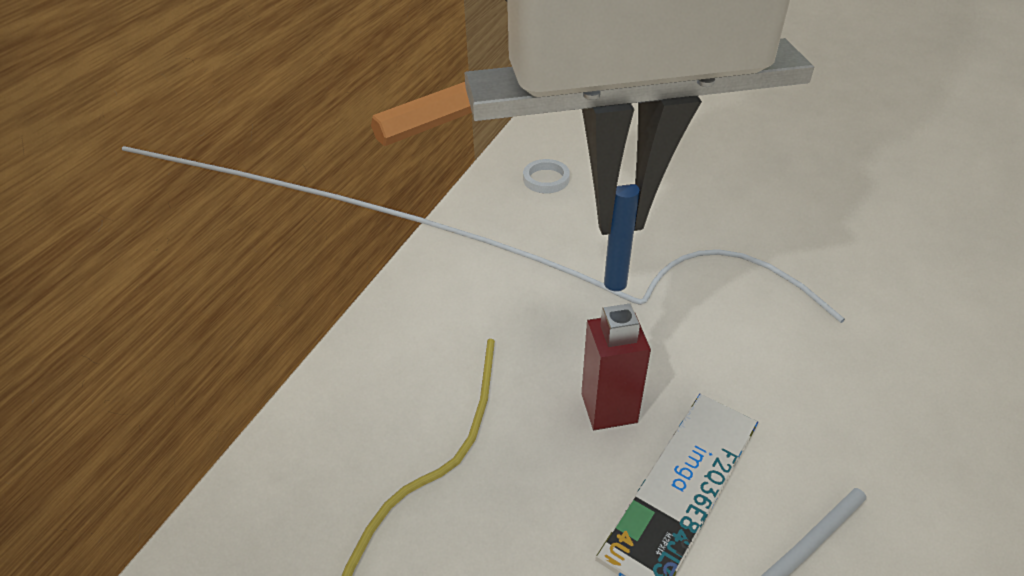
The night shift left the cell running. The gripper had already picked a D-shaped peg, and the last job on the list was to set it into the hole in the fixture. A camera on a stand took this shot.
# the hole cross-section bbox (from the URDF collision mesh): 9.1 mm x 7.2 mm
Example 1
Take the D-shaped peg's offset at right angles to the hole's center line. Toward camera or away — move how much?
4 mm away from the camera.
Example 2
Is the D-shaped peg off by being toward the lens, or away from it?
Toward the lens, 4 mm.
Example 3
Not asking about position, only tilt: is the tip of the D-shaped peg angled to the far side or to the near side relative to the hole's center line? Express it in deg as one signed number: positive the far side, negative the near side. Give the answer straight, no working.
0
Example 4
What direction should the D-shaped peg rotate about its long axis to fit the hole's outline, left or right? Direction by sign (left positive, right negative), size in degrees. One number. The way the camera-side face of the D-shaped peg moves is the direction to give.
0
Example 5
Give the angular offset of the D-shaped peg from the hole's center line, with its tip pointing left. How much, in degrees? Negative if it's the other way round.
0
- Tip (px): (615,283)
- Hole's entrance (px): (620,315)
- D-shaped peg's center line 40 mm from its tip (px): (624,199)
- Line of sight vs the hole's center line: 44°
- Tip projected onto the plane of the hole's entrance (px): (611,320)
